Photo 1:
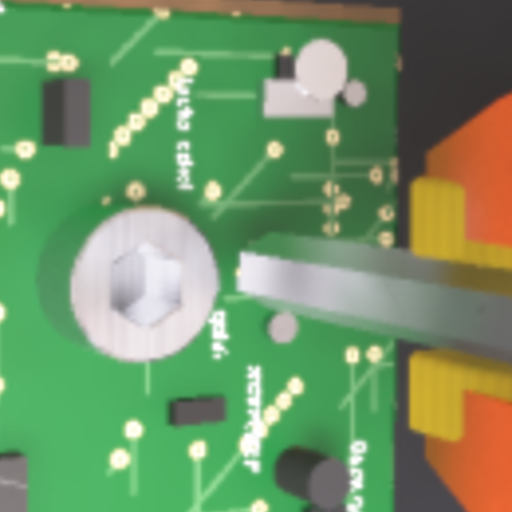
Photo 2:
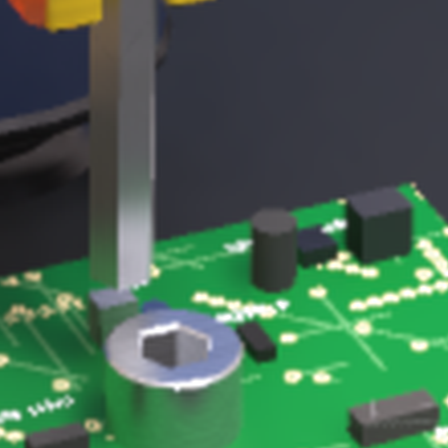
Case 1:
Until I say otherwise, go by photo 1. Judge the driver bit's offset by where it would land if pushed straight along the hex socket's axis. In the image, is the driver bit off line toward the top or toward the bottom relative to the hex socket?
Toward the top
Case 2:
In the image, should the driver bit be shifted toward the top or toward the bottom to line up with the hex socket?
Toward the bottom
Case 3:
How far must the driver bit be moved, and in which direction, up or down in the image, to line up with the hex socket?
4.2 mm down
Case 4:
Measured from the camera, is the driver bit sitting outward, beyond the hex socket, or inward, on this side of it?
Outward
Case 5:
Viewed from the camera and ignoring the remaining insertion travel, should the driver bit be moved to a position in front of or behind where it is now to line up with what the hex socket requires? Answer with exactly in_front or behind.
in_front
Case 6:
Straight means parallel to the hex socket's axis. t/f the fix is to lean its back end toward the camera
false
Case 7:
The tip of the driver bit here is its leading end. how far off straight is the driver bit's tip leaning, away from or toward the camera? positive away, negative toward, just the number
+4°
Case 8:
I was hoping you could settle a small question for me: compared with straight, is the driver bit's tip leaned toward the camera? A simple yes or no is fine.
No
